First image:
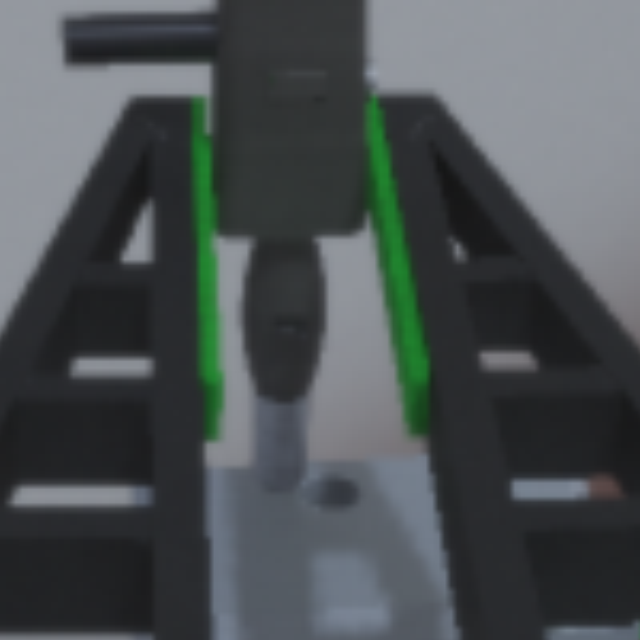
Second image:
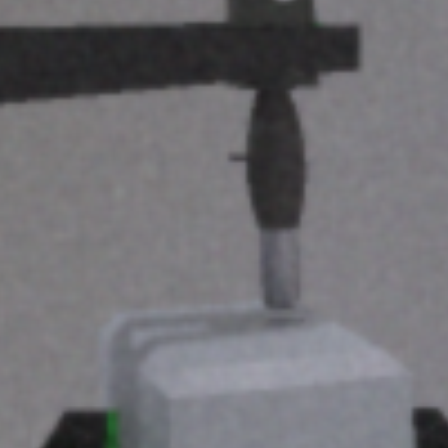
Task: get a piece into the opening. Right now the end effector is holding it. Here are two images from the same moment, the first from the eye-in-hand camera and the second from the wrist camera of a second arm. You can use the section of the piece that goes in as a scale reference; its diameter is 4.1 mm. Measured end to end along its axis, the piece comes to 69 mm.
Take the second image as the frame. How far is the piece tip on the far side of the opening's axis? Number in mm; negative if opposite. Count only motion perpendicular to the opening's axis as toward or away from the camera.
3.9
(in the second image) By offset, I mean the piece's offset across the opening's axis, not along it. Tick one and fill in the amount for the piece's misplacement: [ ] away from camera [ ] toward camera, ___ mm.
Away from camera, 3.9 mm
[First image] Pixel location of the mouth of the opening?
(332, 493)
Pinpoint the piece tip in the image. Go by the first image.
(279, 481)
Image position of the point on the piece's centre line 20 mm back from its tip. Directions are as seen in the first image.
(285, 246)
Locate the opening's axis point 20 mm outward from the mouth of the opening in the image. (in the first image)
(341, 258)
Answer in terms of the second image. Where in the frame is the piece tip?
(281, 307)
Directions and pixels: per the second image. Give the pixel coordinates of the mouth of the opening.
(284, 321)
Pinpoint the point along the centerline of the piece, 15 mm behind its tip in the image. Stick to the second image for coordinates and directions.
(275, 161)
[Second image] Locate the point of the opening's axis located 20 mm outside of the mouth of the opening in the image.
(276, 122)
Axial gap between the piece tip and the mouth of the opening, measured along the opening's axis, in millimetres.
0.7 mm
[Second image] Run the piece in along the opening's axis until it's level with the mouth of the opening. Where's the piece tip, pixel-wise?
(281, 314)
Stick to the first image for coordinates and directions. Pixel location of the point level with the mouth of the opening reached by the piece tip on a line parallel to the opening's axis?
(278, 489)
